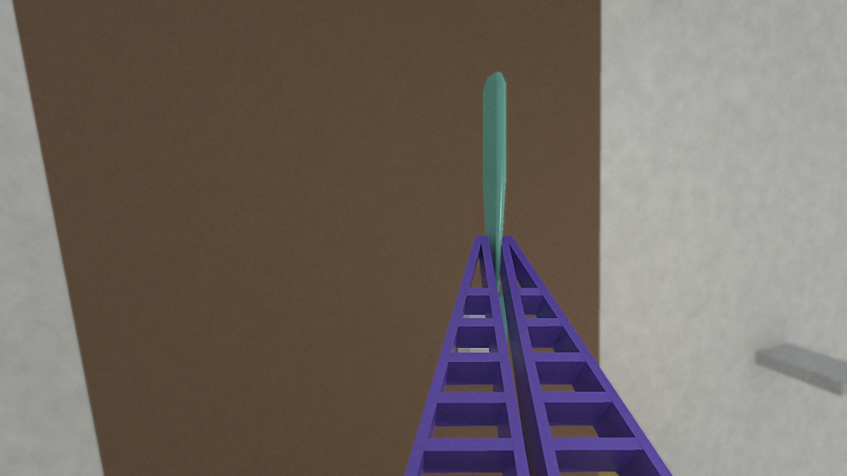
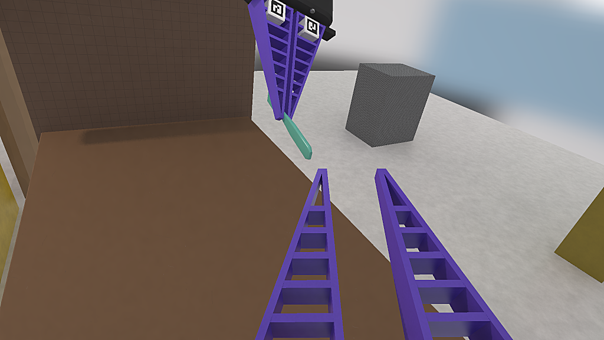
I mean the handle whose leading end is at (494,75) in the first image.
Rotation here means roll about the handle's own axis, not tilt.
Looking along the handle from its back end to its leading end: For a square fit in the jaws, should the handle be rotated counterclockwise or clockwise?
counterclockwise
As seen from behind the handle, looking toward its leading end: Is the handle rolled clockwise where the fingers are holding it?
yes
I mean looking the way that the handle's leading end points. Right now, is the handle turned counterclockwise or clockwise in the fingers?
clockwise
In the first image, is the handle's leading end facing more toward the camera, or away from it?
away
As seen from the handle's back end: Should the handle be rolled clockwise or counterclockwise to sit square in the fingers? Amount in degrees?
18 deg counterclockwise
